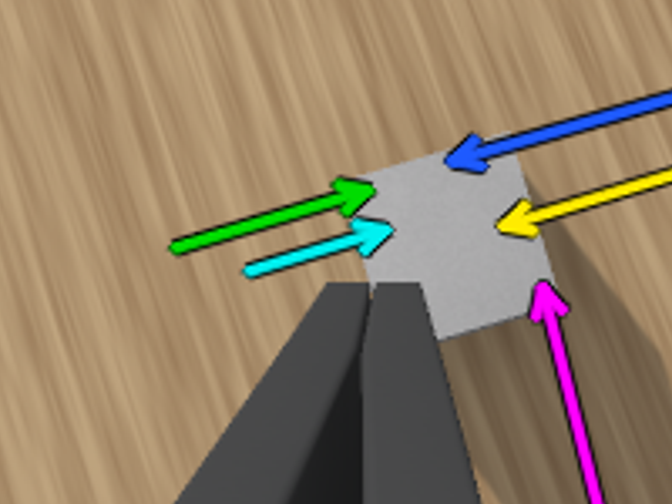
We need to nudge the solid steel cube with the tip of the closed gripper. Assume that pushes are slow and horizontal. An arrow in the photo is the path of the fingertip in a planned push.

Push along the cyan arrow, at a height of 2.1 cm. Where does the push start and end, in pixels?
From [249, 271] to [386, 229]

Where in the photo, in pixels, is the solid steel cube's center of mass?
[452, 246]

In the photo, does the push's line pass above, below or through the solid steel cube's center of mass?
Above it

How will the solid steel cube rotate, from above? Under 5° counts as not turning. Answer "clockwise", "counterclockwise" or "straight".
clockwise
